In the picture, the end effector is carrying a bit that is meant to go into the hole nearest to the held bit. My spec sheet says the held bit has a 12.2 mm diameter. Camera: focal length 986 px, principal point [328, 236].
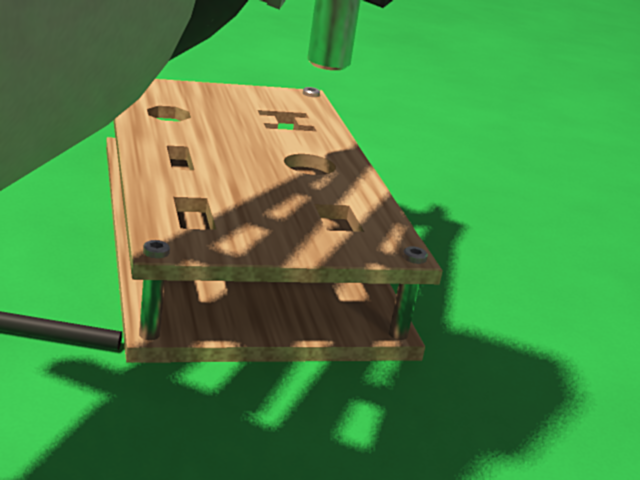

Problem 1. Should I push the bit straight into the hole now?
Yes. It's lined up and straight, so guide it straight in.
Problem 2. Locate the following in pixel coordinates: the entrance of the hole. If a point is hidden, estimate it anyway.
[309, 164]
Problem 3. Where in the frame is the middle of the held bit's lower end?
[328, 65]
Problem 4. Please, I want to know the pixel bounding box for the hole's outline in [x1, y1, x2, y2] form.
[283, 153, 335, 174]
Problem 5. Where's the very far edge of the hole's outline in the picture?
[311, 154]
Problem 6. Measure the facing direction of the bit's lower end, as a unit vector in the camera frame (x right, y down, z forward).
[-0.14, 0.89, 0.44]
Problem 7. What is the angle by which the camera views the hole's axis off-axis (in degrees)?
68 degrees
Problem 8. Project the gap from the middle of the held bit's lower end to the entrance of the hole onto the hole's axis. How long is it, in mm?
30 mm
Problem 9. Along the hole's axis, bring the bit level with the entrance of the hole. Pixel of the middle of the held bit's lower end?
[313, 164]
